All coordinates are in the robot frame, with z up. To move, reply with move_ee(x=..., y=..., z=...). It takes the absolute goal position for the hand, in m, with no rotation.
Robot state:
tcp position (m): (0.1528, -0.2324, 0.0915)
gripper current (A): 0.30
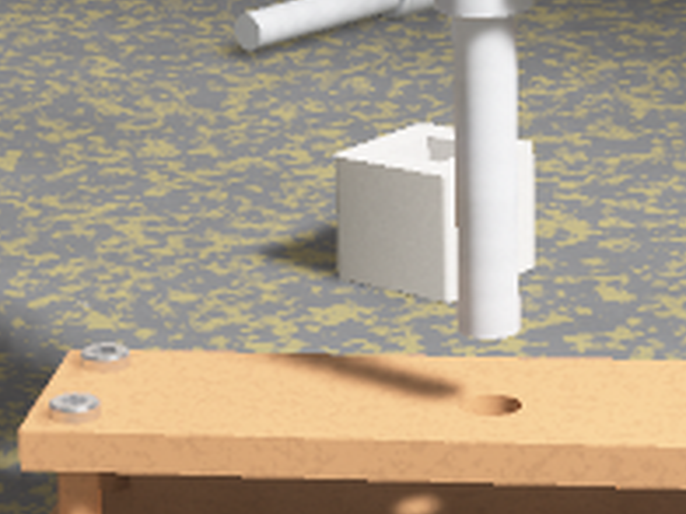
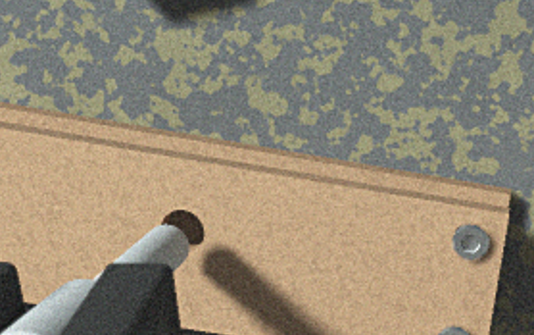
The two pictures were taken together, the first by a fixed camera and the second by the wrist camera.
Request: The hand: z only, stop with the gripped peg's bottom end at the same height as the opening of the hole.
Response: move_ee(x=0.1528, y=-0.2324, z=0.0823)
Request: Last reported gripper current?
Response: 0.30 A
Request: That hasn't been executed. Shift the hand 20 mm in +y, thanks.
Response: move_ee(x=0.1528, y=-0.2124, z=0.0915)
